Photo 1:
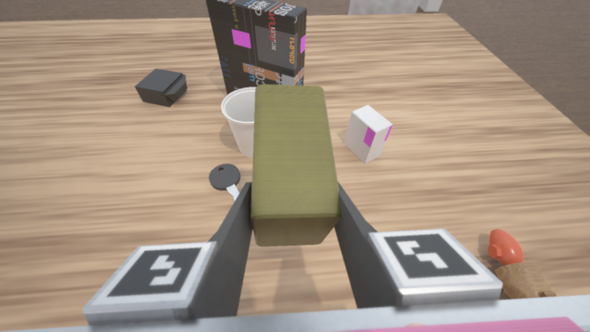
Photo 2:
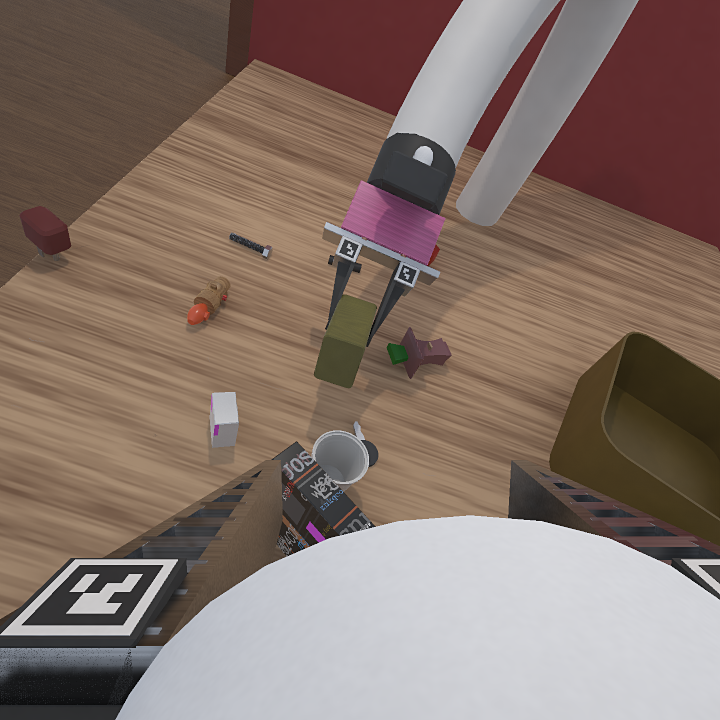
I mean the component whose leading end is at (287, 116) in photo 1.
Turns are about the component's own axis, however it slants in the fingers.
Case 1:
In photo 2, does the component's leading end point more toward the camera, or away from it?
Toward

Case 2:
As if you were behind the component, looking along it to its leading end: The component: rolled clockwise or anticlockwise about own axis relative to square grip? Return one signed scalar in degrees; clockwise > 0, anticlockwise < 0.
6

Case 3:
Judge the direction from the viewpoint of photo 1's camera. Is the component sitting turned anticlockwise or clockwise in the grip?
Clockwise
